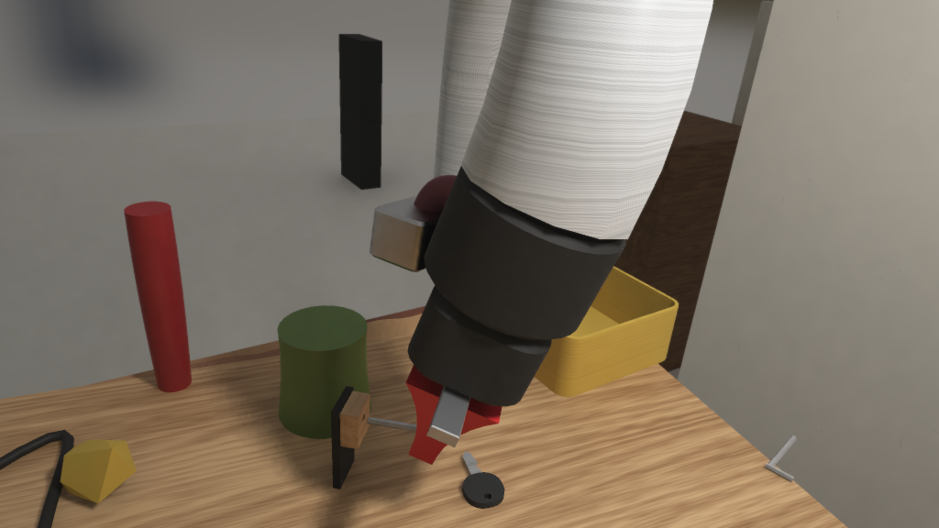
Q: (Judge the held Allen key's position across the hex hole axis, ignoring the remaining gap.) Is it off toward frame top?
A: No
